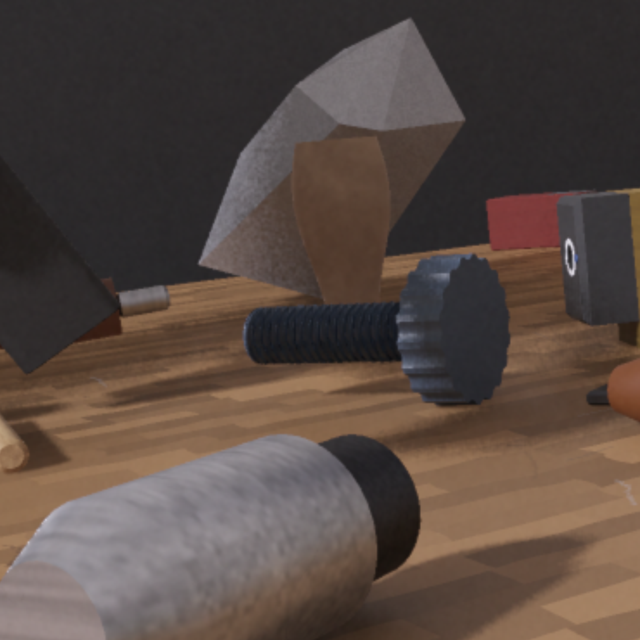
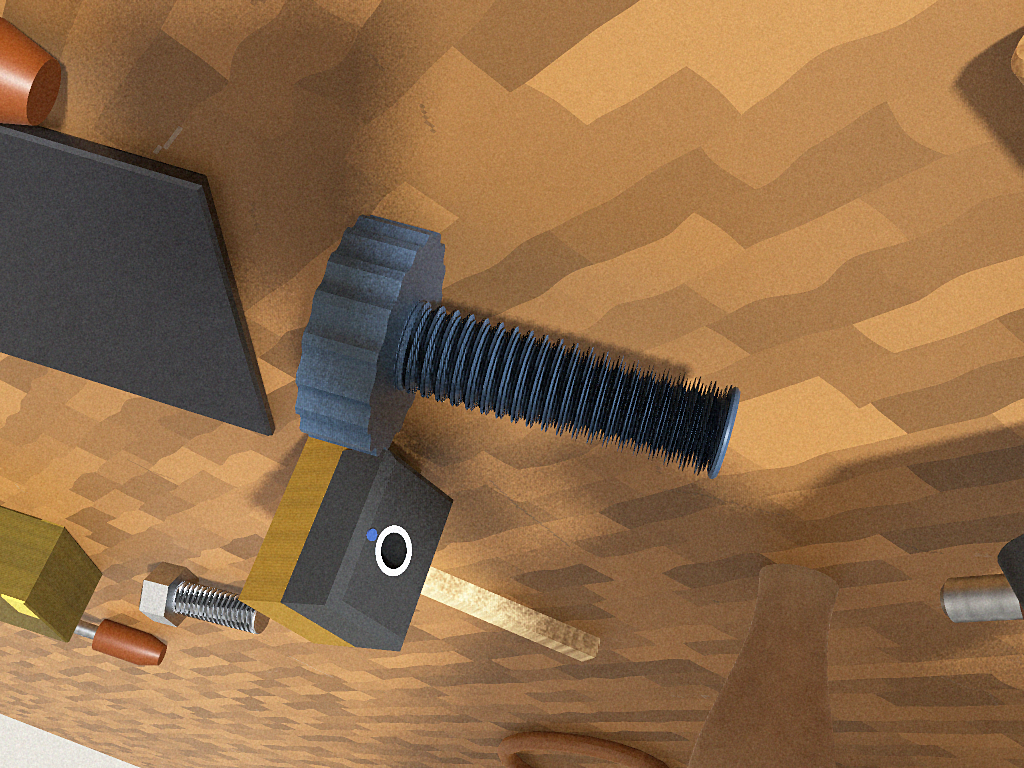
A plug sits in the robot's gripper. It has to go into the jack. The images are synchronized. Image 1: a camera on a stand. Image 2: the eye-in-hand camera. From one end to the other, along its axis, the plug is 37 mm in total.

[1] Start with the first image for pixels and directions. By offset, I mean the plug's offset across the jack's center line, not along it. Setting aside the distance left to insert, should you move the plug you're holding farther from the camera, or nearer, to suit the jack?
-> Nearer
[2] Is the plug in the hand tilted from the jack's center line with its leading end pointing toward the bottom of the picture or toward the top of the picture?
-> up
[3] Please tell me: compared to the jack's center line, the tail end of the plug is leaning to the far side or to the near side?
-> near side
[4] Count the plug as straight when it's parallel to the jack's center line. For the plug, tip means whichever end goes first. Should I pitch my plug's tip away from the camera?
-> No.
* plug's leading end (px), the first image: (168, 296)
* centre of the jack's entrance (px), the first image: (570, 257)
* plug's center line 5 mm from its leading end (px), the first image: (145, 301)
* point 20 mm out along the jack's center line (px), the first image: (483, 266)
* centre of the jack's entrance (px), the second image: (393, 550)
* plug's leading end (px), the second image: (946, 600)
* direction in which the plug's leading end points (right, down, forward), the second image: [-0.72, 0.19, 0.67]
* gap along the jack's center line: 88 mm
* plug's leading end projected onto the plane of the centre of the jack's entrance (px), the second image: (435, 579)
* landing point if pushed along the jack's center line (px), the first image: (558, 254)
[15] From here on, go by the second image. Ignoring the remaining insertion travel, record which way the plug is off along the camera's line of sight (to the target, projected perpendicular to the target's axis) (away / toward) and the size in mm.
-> Away, 10 mm
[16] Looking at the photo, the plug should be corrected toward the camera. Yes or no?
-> Yes
